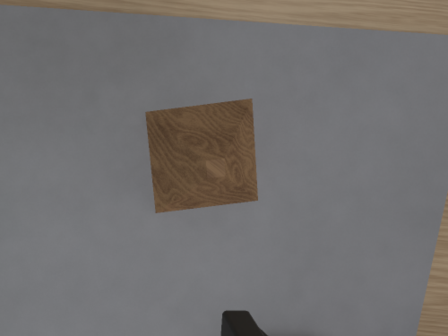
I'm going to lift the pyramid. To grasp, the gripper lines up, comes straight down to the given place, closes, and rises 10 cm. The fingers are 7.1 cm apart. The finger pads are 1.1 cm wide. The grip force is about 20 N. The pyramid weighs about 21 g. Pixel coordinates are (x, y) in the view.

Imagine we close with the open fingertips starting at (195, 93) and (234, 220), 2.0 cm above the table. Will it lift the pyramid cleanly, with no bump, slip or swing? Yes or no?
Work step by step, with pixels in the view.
Way in: clear.
The fingers overlap it by 0.5 cm from their tips.
They meet a corner or a slope.
That's too steep for friction to hold.
Answer: No
